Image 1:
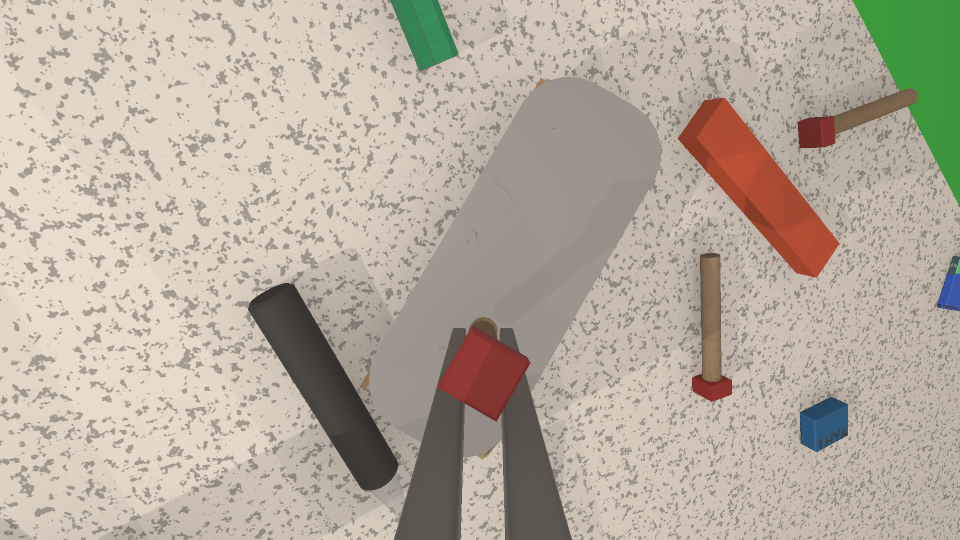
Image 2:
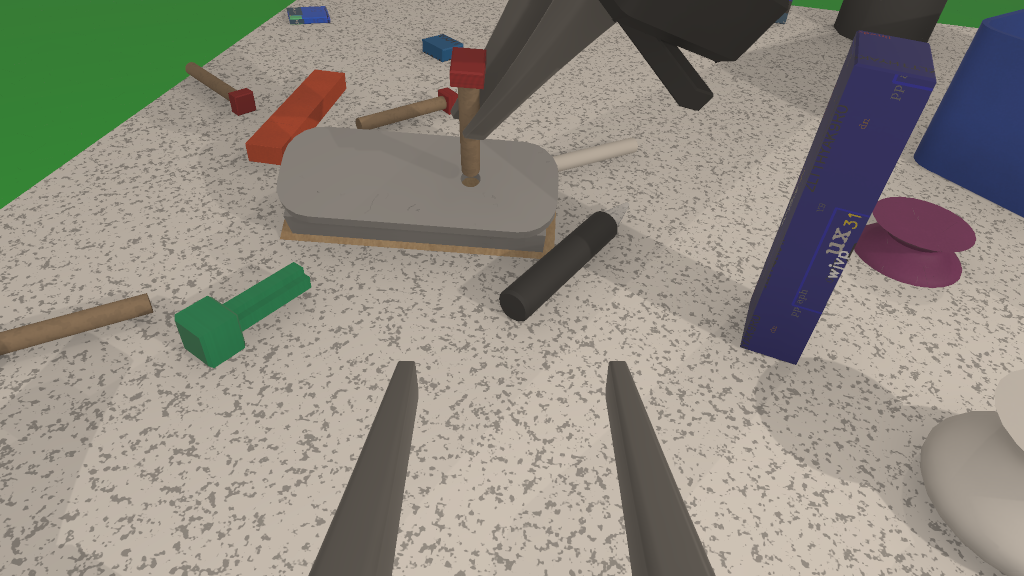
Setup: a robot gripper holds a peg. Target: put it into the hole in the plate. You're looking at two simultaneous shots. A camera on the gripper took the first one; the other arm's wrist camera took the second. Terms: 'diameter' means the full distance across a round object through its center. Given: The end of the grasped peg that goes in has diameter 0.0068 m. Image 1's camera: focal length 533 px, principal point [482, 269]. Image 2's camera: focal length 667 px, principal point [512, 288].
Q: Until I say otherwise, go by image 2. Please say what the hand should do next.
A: It's lined up and straight, so push it straight in.
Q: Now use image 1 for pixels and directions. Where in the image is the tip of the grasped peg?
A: [482, 334]
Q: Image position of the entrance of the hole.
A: [483, 331]
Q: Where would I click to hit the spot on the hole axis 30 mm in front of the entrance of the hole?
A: [483, 345]
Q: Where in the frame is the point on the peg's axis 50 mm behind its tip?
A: [483, 369]
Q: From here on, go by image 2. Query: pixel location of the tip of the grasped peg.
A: [470, 169]
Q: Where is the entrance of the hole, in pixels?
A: [470, 178]
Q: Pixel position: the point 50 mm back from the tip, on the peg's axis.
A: [468, 72]
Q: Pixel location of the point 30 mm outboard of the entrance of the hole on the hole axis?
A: [469, 128]
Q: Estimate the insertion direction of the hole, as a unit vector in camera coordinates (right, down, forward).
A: [-0.04, 0.41, 0.91]
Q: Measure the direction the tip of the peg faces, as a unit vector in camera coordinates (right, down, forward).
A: [-0.04, 0.42, 0.91]
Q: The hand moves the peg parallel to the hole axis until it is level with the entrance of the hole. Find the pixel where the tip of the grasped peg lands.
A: [470, 179]
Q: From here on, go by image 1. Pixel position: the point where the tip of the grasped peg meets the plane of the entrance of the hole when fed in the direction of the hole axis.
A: [482, 331]
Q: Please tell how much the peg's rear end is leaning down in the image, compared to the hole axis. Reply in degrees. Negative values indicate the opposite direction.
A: 0
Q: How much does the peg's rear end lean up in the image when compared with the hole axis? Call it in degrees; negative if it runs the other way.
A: 0
